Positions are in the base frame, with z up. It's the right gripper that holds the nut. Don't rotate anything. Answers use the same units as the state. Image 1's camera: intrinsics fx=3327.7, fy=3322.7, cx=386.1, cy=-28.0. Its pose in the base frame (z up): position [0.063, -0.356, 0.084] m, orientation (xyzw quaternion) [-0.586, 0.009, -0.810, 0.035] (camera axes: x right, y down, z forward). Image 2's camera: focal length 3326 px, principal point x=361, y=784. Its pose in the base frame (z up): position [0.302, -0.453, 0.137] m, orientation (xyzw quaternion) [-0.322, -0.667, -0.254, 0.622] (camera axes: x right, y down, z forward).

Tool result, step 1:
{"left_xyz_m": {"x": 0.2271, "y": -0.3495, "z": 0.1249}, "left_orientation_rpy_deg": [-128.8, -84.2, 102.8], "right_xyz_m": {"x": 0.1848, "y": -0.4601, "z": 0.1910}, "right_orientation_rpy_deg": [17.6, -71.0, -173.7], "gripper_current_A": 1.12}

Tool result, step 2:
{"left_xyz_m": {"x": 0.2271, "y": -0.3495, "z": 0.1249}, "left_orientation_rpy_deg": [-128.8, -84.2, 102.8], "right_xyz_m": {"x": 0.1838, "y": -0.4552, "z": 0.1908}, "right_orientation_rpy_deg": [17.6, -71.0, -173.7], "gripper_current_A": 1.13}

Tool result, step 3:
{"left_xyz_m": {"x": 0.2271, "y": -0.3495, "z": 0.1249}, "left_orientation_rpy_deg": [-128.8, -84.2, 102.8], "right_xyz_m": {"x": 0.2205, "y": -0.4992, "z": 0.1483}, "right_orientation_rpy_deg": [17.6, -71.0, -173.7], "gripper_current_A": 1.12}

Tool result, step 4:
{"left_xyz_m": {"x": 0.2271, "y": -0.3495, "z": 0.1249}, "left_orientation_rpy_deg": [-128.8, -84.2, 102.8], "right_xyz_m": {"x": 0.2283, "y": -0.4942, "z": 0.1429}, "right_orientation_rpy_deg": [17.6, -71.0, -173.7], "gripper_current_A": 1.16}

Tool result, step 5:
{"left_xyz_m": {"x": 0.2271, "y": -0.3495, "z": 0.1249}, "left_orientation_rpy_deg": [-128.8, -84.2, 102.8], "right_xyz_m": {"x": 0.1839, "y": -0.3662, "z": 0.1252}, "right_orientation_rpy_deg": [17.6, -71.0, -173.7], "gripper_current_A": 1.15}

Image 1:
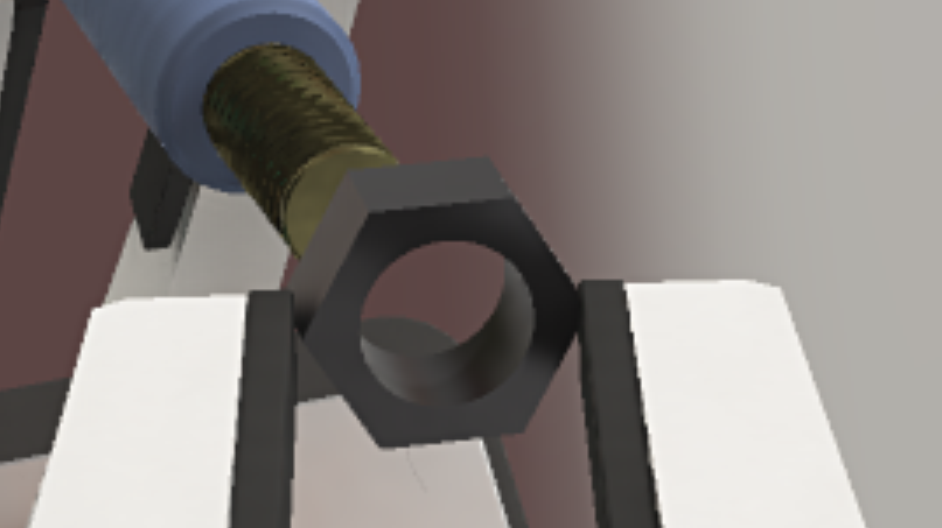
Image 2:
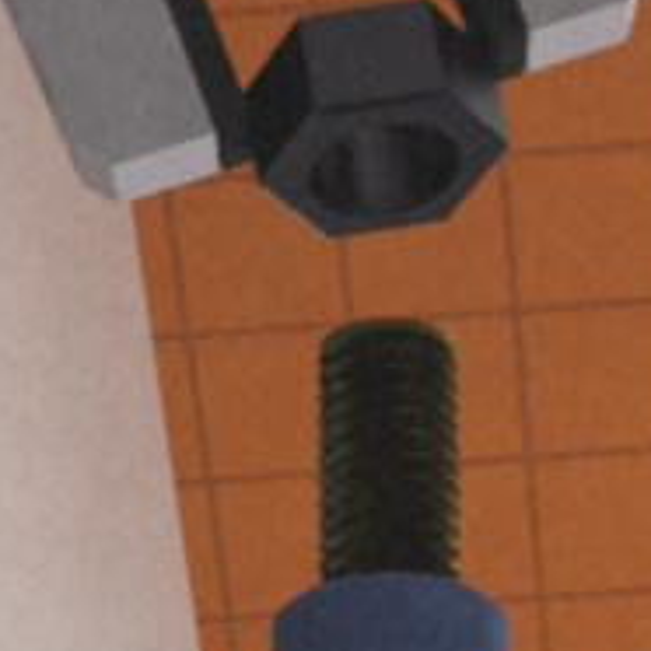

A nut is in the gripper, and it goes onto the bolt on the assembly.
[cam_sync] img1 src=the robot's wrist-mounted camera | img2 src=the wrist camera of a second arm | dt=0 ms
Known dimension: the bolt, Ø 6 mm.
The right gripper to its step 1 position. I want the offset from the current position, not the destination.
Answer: {"x": 0.0009, "y": -0.0939, "z": 0.0658}

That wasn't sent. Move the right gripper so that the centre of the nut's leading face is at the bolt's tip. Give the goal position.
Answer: {"x": 0.1927, "y": -0.3638, "z": 0.1251}

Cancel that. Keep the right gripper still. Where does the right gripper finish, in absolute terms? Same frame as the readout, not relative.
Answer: {"x": 0.1839, "y": -0.3662, "z": 0.1252}
